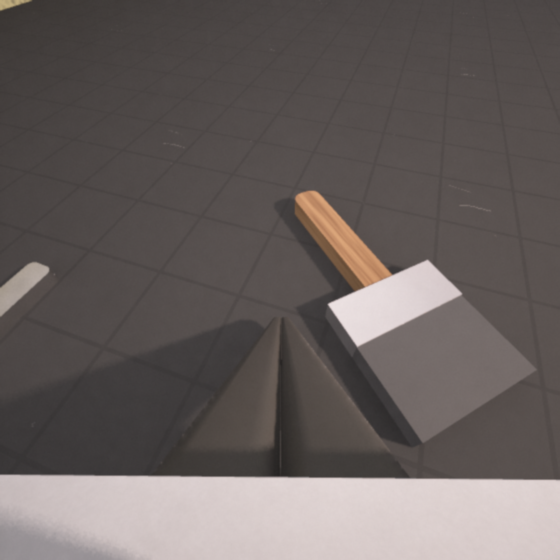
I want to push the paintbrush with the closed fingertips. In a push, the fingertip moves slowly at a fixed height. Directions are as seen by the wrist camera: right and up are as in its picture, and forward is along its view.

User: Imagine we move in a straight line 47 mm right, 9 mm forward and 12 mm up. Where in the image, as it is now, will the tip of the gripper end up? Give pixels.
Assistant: (370, 303)

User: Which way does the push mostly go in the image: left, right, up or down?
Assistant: right

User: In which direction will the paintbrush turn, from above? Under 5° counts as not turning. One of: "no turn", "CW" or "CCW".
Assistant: no turn
